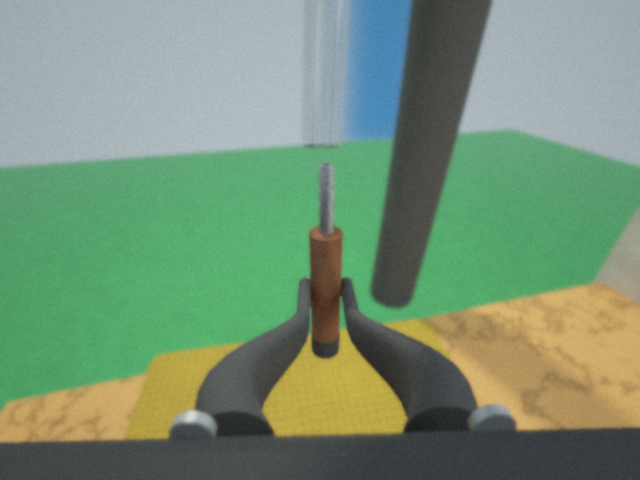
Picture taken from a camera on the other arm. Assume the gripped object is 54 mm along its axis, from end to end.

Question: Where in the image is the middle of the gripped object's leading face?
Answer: (321, 146)
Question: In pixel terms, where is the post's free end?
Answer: (326, 165)
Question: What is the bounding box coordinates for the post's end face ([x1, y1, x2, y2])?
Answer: [319, 163, 333, 167]
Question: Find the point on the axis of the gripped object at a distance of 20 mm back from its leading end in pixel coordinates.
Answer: (324, 59)
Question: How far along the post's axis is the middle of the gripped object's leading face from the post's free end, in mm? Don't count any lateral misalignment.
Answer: 2 mm
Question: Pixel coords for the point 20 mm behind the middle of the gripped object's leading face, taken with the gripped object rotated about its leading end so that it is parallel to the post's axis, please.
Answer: (321, 59)
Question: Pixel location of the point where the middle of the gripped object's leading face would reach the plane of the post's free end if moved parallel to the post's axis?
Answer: (321, 154)
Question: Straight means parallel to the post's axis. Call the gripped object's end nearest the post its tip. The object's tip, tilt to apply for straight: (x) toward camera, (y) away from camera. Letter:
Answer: y
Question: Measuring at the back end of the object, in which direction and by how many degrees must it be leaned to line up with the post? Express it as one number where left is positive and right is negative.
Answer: +2°
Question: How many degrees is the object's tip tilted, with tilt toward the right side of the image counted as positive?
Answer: -2°
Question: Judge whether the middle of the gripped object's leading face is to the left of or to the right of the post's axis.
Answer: Left
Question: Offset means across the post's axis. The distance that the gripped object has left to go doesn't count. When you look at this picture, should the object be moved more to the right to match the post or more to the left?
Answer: right
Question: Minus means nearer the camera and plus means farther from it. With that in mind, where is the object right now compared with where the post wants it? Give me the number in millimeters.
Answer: +11 mm
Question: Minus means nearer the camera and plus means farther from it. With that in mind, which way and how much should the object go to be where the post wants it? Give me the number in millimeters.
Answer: -11 mm
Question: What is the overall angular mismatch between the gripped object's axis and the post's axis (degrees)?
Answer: 6
